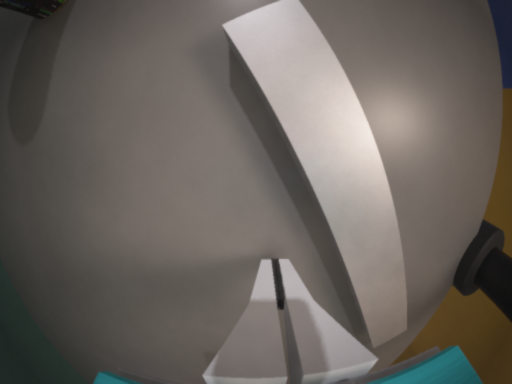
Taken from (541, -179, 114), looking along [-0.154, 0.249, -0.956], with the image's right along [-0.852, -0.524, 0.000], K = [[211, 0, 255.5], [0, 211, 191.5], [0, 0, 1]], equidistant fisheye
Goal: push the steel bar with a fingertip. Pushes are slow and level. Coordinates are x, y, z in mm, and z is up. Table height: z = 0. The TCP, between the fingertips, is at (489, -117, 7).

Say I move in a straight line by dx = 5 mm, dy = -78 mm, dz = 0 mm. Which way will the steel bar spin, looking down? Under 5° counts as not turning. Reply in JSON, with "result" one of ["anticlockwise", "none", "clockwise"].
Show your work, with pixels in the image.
The push goes from (274, 264) to (346, 152).
In the image, it goes mostly up.
The center of mass is at (363, 234). Projected to the push's height, it's at (359, 230).
The push's line passes left of the center of mass.
Pushing up, left of the center of mass, turns it clockwise.
Answer: {"result": "clockwise"}

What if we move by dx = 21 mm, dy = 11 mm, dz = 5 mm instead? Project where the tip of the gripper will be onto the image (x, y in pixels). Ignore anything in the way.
(235, 267)
